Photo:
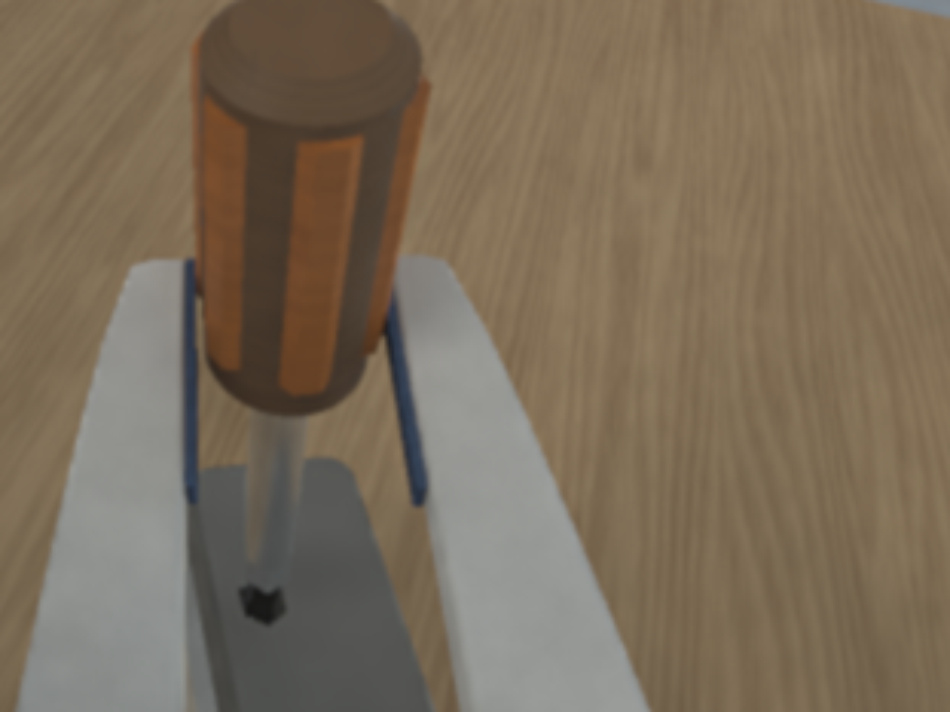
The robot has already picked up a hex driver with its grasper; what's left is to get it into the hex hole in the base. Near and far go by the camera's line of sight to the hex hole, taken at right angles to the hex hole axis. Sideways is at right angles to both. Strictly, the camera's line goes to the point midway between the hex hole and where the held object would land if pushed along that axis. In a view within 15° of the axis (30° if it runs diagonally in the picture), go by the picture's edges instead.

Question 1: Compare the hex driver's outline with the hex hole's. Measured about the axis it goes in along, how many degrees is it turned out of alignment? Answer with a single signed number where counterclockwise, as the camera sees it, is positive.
-11 degrees
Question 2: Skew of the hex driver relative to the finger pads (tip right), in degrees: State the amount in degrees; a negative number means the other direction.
-2
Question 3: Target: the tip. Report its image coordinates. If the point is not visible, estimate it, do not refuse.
(266, 570)
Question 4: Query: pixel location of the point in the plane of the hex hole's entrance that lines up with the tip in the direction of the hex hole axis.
(260, 591)
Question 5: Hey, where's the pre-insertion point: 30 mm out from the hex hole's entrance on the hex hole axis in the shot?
(285, 513)
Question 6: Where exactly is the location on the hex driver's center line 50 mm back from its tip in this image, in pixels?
(277, 427)
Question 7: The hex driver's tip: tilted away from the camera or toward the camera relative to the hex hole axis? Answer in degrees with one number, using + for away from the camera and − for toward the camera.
+6
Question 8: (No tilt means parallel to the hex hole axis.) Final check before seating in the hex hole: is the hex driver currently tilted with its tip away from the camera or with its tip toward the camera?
It is tilted with its tip 6° away from the camera.
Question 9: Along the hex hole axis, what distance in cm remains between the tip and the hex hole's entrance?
0.81 cm
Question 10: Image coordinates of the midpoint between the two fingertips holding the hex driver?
(285, 267)
